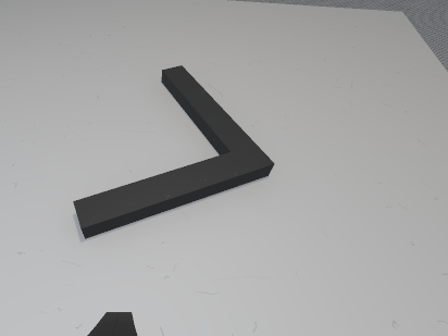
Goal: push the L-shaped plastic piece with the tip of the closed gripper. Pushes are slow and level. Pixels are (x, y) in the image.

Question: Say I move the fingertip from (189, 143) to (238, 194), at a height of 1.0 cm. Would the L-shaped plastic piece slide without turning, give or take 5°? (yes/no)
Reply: yes
